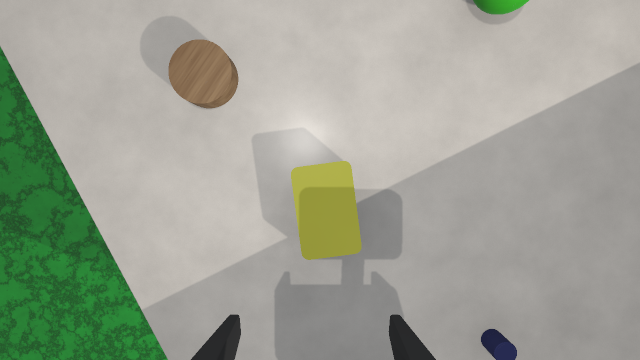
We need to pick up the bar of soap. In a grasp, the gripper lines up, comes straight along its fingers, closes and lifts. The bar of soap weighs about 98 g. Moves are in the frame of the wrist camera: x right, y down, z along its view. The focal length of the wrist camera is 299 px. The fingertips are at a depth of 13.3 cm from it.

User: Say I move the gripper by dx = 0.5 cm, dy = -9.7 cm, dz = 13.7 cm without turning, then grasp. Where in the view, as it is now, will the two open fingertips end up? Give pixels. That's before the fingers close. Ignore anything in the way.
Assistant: (286, 143) and (359, 143)

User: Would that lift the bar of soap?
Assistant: No.

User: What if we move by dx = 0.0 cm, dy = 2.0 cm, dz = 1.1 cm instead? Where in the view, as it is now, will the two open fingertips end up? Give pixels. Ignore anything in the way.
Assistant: (246, 354) and (384, 354)

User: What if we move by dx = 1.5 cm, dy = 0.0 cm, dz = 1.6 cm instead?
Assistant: (278, 308) and (411, 308)

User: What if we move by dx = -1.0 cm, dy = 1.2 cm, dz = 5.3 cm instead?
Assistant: (247, 302) and (354, 302)

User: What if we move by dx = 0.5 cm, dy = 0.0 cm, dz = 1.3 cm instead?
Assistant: (257, 311) and (393, 311)
